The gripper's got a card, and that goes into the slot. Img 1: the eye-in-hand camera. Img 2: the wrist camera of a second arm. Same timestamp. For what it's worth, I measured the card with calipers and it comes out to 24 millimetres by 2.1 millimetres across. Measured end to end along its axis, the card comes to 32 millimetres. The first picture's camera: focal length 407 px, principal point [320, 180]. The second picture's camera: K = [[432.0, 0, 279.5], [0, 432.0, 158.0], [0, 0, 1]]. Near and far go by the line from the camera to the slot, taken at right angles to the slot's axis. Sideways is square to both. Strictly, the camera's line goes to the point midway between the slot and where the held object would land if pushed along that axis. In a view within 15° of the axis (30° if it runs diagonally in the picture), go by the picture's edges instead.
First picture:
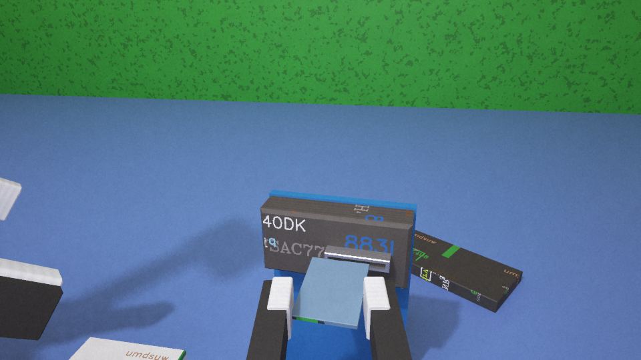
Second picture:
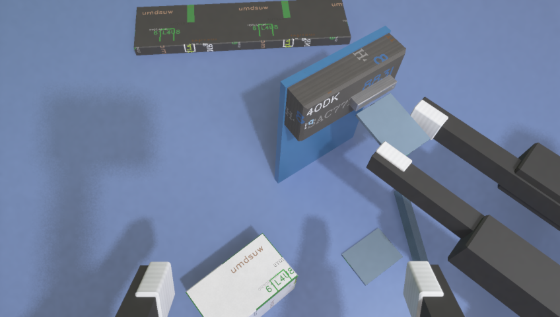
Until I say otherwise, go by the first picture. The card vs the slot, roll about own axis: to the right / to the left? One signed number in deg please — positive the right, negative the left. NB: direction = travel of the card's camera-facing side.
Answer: 0
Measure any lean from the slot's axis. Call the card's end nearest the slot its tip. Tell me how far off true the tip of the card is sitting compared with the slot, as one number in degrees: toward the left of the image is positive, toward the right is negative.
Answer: 3°
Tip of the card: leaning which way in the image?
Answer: Left
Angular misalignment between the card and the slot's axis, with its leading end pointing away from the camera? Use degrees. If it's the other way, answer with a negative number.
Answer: -7
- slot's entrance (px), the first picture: [356, 263]
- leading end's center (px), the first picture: [340, 262]
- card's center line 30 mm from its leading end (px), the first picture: [324, 317]
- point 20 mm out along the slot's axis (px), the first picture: [346, 292]
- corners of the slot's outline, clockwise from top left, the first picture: [327, 256], [385, 264], [385, 269], [327, 261]
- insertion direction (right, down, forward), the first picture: [0.25, -0.38, 0.89]
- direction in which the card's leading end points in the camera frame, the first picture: [0.23, -0.49, 0.84]
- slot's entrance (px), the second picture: [376, 96]
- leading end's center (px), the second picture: [372, 104]
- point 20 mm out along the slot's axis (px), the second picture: [402, 122]
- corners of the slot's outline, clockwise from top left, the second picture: [359, 105], [394, 85], [393, 88], [358, 108]
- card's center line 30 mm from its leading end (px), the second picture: [410, 147]
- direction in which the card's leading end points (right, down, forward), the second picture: [-0.58, -0.77, 0.26]
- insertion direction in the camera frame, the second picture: [-0.57, -0.73, 0.37]
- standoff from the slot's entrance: 3.2 mm
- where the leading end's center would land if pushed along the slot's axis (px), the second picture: [368, 100]
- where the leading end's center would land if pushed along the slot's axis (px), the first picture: [342, 257]
